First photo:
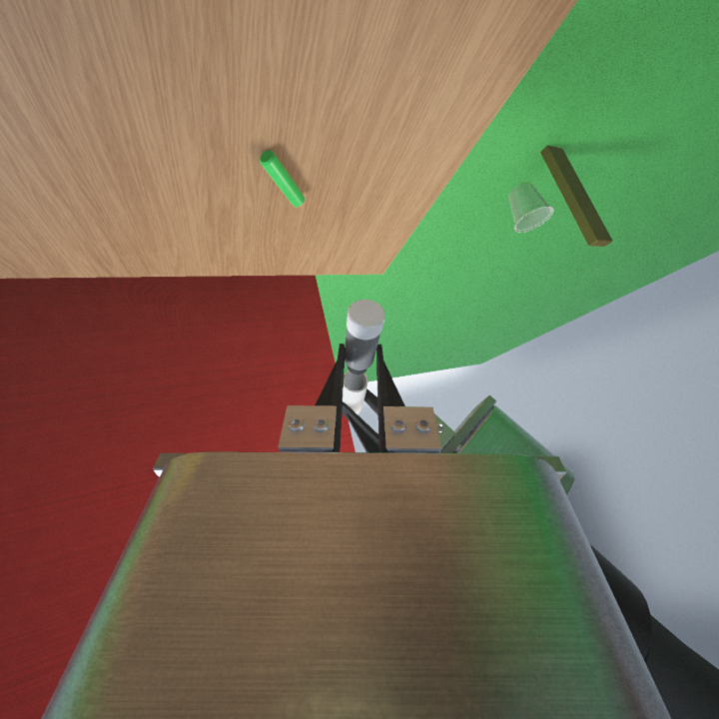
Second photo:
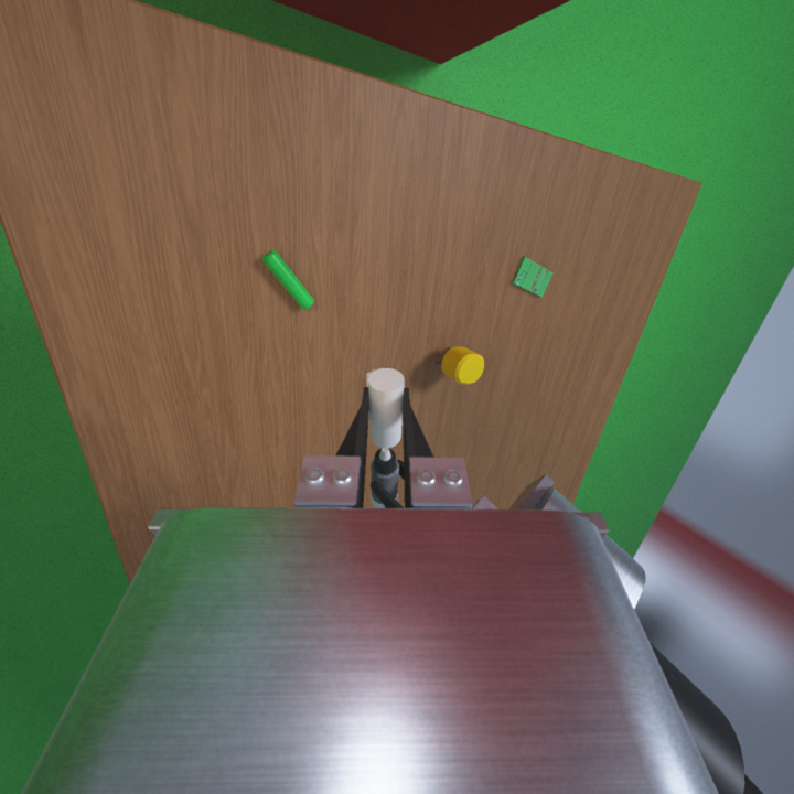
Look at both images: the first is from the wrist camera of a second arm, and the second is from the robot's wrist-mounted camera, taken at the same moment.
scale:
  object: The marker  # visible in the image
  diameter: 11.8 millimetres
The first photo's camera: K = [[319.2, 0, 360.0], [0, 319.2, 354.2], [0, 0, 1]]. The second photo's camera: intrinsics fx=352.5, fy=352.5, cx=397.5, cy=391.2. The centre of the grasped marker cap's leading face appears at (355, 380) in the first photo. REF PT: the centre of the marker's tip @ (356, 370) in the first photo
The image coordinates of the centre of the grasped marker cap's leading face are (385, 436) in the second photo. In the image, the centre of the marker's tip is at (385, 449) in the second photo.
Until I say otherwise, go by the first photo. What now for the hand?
It's lined up and straight, so slide it straight on.
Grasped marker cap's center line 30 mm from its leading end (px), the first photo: (351, 401)
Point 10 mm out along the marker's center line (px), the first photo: (355, 379)
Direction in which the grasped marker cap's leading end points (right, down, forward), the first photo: [0.09, -0.52, -0.85]
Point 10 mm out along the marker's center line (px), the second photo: (385, 436)
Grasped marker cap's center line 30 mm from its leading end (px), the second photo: (386, 389)
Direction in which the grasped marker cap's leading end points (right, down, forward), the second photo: [-0.03, 0.73, 0.68]
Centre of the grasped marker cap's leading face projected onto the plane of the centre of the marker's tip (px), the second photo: (385, 450)
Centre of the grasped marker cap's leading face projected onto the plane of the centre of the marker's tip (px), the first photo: (357, 371)
